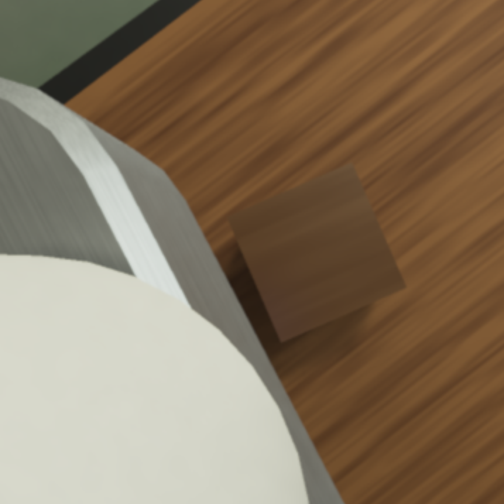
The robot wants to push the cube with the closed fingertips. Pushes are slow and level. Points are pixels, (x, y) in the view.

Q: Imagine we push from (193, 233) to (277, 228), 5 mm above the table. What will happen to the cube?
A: It slides, and turns clockwise by about 15° (seen from above).

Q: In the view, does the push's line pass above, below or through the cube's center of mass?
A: Above it

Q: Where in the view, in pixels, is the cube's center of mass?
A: (316, 254)

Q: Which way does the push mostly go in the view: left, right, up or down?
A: right
